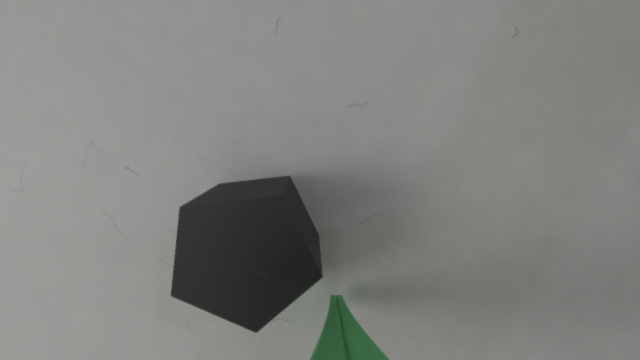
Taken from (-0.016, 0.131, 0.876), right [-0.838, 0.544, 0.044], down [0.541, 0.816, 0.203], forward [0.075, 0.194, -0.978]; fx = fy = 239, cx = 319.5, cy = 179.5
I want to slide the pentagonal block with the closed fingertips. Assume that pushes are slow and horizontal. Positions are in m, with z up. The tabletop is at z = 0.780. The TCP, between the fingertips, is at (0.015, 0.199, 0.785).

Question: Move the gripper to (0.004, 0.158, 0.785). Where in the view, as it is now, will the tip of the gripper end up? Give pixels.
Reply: (304, 216)

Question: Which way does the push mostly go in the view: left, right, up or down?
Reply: up

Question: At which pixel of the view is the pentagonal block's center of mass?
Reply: (254, 241)

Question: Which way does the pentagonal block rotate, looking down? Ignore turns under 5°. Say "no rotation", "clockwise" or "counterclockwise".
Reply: counterclockwise
